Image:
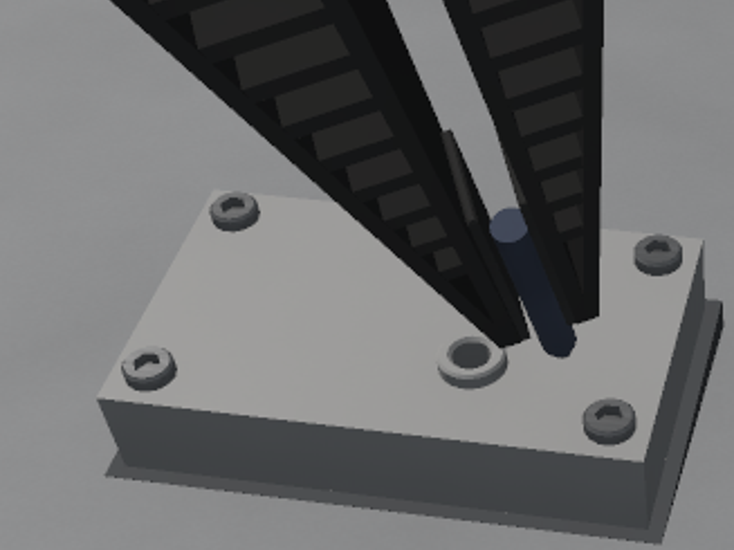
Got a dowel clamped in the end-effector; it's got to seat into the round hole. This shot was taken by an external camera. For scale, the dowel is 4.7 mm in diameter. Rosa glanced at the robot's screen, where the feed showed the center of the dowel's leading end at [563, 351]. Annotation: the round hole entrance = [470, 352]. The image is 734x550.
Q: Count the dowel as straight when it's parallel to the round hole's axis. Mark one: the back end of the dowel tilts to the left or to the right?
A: left
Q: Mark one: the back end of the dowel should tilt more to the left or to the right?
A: right
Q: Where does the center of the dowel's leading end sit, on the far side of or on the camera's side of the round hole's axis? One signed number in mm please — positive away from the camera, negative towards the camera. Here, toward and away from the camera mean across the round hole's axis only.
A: -4.1
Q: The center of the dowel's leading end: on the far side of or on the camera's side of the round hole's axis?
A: Camera's side
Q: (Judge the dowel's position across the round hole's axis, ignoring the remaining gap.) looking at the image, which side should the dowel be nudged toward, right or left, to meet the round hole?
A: left
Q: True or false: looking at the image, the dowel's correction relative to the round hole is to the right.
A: False
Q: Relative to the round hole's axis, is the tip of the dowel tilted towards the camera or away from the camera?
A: Away
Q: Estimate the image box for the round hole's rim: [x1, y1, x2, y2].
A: [451, 338, 490, 366]
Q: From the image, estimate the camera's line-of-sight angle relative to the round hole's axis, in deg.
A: 47.7
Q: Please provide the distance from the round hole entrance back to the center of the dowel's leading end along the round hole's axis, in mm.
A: 1.9
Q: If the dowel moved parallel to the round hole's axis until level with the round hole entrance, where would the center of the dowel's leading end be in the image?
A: [564, 361]
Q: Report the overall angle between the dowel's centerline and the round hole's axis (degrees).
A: 19.1
